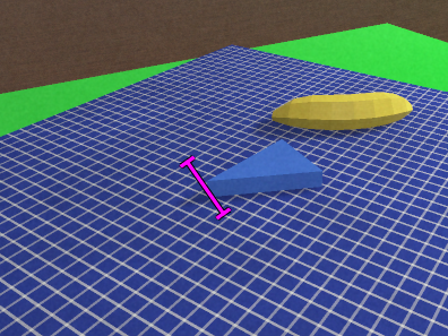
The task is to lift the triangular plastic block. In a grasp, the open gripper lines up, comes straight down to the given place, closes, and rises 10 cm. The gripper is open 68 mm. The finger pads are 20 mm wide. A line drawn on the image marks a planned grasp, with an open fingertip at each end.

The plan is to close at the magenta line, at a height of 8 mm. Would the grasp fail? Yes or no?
No
